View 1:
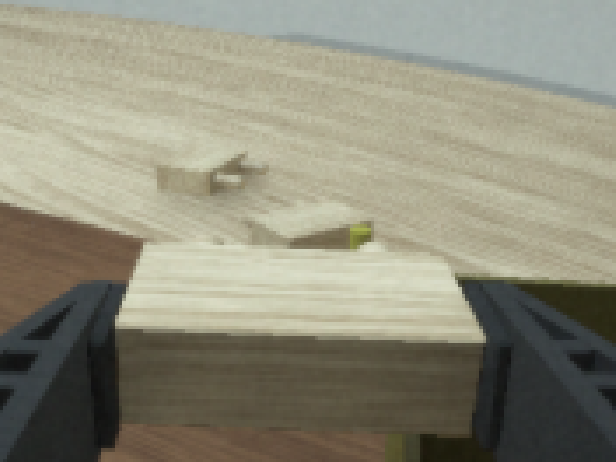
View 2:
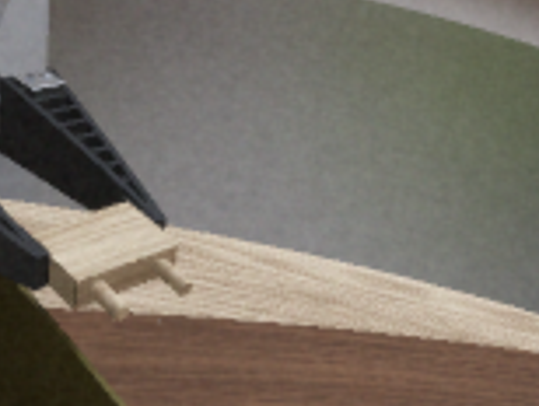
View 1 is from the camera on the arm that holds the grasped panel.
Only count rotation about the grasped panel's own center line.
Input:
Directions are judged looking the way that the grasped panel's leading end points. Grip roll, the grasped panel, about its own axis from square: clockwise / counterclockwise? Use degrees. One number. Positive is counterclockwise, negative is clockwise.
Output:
-3
